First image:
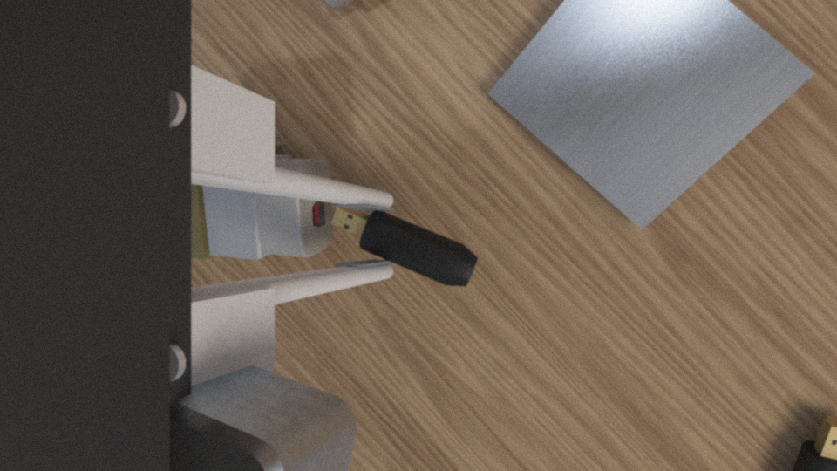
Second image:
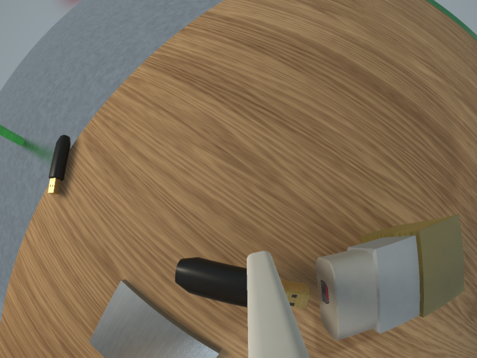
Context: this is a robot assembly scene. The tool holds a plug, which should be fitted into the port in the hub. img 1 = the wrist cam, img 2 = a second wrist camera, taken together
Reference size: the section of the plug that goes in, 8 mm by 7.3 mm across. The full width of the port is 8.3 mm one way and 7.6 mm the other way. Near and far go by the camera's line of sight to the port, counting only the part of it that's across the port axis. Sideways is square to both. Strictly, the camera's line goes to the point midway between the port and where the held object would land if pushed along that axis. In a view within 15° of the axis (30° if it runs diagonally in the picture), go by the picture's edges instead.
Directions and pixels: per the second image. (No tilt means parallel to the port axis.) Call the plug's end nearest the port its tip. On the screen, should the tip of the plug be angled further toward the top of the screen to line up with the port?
Yes
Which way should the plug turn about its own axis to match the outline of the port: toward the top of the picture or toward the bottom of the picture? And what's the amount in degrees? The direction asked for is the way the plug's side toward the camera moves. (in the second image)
up, 14°
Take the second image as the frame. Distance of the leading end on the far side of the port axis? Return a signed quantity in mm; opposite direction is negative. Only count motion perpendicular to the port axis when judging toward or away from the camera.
-0.7
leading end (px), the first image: (336, 215)
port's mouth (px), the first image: (318, 213)
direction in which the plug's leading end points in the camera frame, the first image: [-0.91, -0.38, 0.17]
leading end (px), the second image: (307, 297)
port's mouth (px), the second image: (324, 292)
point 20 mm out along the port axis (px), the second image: (272, 302)
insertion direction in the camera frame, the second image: [0.99, -0.14, -0.05]
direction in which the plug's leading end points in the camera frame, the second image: [0.97, 0.17, -0.15]
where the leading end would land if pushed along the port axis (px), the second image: (325, 293)
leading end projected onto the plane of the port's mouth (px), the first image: (317, 214)
